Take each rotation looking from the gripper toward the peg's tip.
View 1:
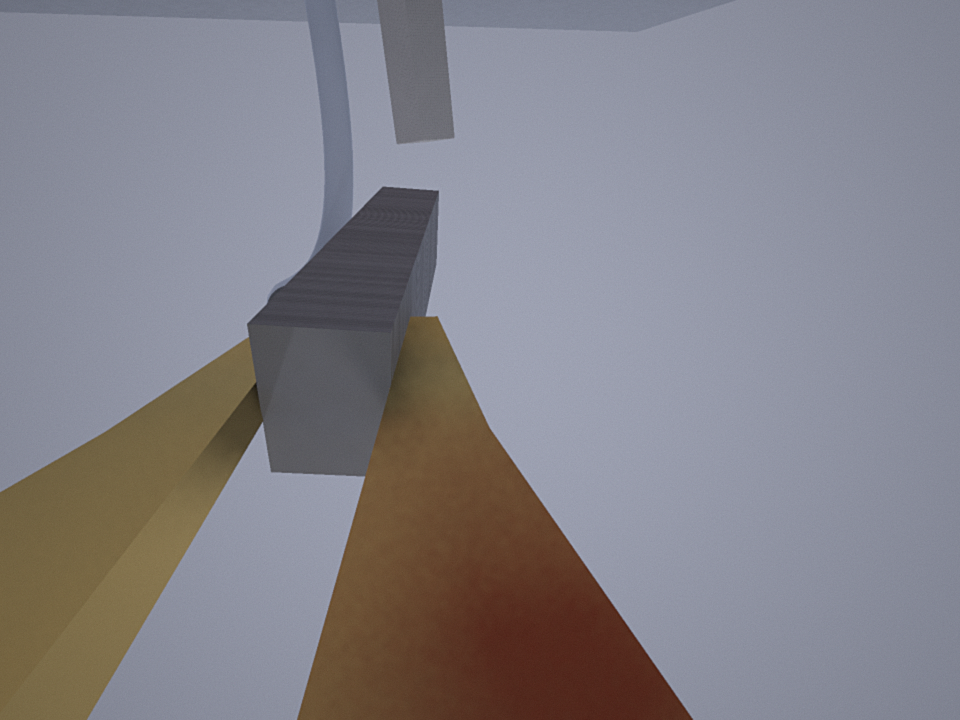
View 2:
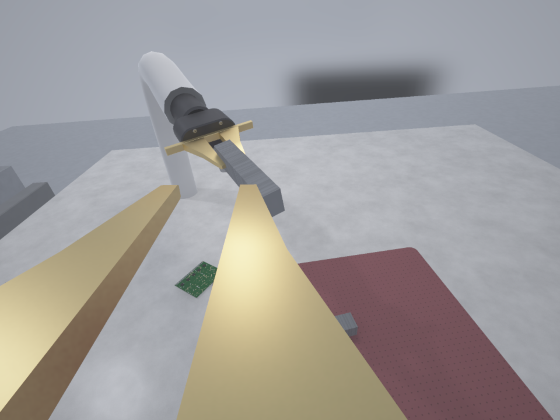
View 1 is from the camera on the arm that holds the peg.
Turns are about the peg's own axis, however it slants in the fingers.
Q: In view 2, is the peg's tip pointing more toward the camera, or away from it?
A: Toward
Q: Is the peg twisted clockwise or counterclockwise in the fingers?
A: Clockwise
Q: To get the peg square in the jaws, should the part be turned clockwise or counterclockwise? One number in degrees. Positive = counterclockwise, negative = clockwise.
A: 4
